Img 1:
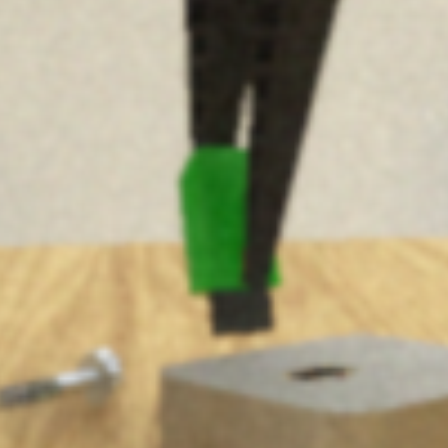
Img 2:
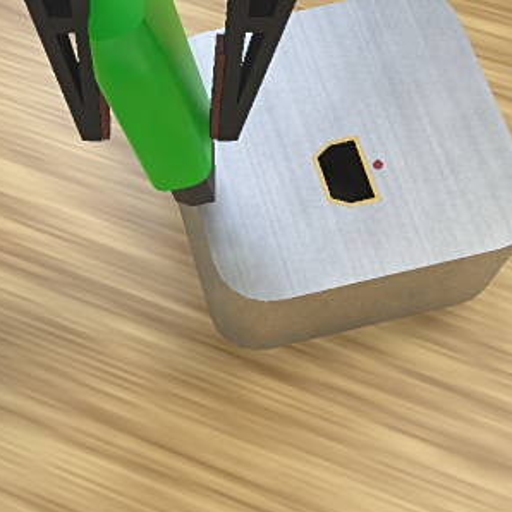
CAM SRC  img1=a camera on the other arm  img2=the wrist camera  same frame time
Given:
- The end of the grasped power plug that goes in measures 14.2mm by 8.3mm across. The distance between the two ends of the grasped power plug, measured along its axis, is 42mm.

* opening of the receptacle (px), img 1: (318, 372)
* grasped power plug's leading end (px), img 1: (240, 334)
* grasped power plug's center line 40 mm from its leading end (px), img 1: (222, 162)
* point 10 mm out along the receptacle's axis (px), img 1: (318, 326)
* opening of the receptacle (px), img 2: (344, 173)
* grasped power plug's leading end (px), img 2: (195, 177)
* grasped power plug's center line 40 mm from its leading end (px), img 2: (122, 10)
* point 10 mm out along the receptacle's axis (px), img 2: (354, 139)
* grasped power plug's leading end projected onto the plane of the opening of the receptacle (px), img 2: (195, 190)
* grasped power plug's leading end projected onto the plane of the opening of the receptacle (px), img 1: (240, 352)

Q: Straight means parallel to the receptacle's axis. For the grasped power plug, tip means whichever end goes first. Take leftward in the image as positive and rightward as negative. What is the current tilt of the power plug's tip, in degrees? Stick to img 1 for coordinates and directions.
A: -6°

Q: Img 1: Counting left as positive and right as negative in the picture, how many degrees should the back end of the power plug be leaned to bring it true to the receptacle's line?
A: -6°

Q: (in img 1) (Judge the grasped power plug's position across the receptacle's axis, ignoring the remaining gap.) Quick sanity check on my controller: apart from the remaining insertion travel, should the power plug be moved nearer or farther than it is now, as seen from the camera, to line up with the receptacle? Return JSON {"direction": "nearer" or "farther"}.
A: {"direction": "nearer"}

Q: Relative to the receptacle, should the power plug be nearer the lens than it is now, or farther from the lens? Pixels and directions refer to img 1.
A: Nearer

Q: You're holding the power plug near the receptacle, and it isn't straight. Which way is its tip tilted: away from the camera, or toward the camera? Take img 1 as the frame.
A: toward

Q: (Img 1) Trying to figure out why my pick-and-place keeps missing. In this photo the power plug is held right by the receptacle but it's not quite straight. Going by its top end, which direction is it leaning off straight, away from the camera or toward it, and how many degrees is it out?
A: Away from the camera, 16°

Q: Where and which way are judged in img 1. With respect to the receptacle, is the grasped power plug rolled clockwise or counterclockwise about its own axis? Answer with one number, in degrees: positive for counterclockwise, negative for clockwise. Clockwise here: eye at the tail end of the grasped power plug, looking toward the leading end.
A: -14

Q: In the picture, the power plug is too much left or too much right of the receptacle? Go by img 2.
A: Too much left
